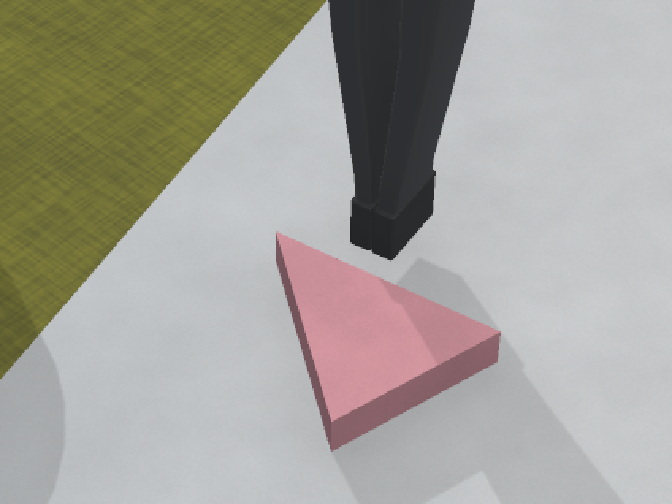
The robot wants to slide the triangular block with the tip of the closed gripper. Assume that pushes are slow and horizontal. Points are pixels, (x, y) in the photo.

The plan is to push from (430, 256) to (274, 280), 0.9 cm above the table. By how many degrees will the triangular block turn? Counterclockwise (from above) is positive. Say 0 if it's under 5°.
34
